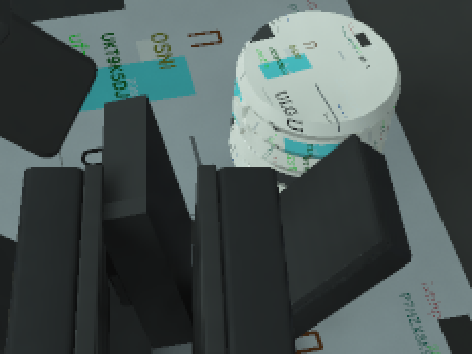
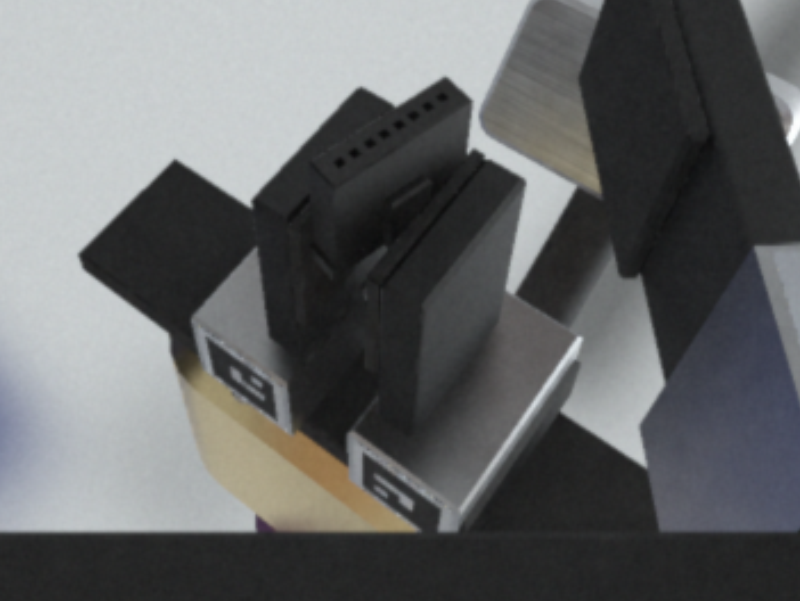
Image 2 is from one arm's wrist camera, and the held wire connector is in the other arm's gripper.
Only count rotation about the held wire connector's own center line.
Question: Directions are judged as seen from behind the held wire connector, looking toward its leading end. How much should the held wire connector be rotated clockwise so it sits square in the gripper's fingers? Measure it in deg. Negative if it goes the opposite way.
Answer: 15
